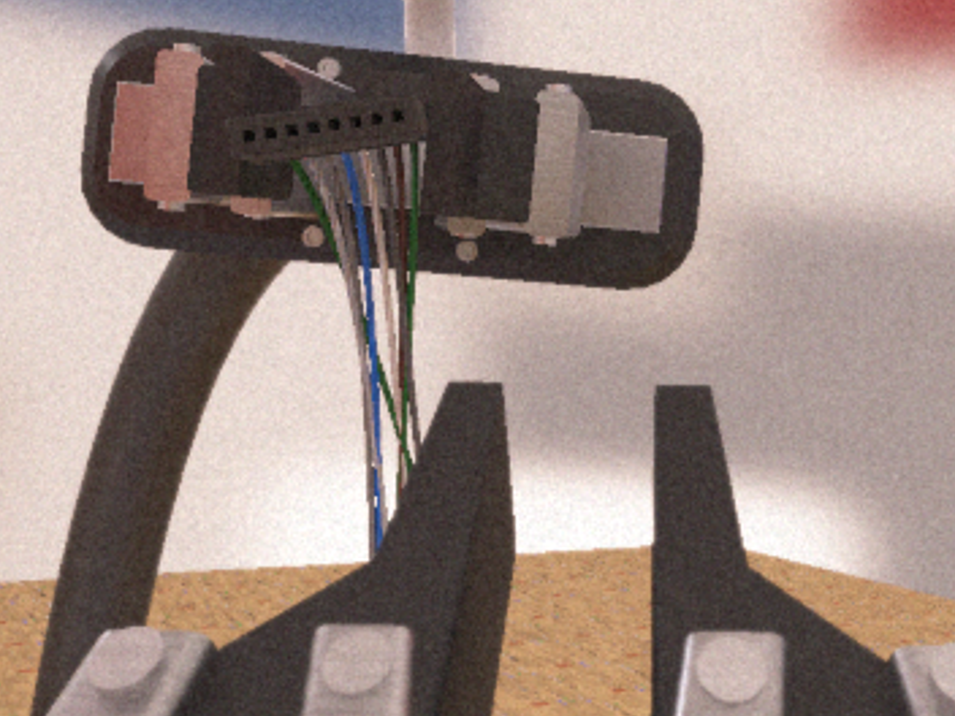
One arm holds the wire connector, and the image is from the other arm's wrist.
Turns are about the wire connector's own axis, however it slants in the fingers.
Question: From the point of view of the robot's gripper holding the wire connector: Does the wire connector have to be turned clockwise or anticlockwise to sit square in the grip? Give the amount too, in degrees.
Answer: anticlockwise, 14°
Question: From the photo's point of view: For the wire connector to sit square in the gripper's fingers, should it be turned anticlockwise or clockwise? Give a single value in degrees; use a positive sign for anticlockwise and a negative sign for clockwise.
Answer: -14
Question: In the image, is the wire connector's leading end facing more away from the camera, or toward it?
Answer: toward
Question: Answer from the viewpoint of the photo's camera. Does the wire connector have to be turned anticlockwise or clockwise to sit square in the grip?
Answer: clockwise
